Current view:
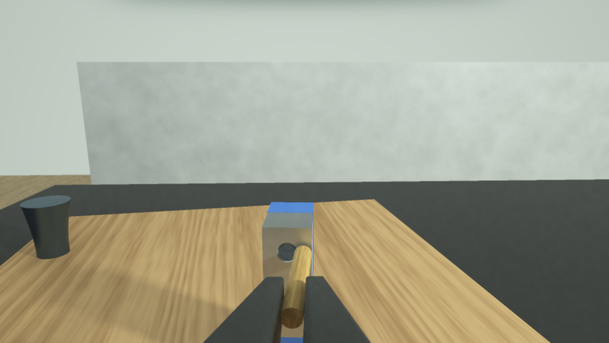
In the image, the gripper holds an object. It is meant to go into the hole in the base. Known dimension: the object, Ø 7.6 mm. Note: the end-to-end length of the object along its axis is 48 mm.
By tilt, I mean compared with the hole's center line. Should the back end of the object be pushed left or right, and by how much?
Right, 2°

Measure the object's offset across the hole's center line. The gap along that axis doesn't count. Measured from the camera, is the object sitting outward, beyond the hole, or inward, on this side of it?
Inward

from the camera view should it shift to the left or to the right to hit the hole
to the left

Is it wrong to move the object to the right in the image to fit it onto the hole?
Yes
